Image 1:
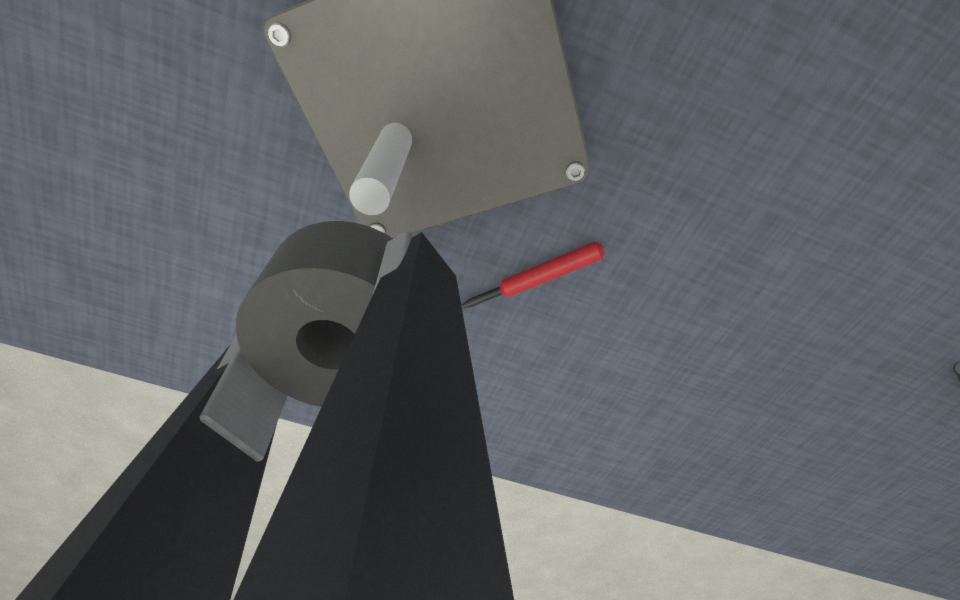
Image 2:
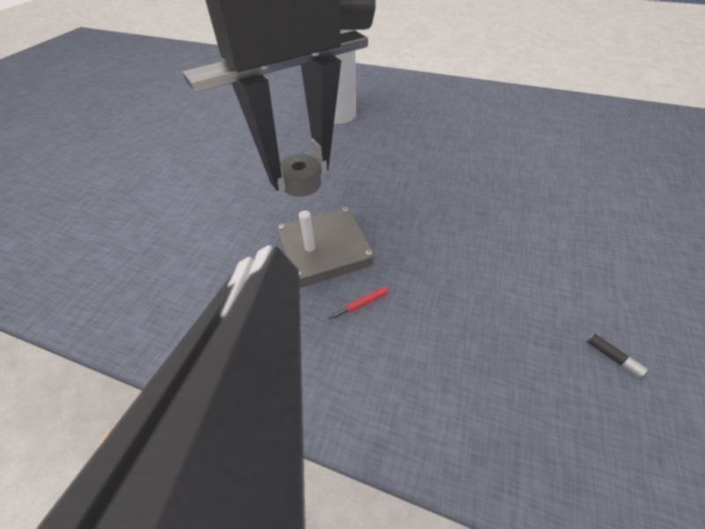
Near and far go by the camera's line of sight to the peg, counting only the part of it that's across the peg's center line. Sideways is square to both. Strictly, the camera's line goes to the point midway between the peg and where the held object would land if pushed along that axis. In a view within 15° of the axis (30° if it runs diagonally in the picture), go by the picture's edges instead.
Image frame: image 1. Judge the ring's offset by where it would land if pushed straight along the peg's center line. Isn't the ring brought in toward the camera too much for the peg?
No

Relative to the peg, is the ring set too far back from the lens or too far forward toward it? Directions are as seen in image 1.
Too far back from the lens, 3 mm.

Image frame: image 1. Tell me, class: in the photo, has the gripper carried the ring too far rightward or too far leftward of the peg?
It has carried it too far rightward.
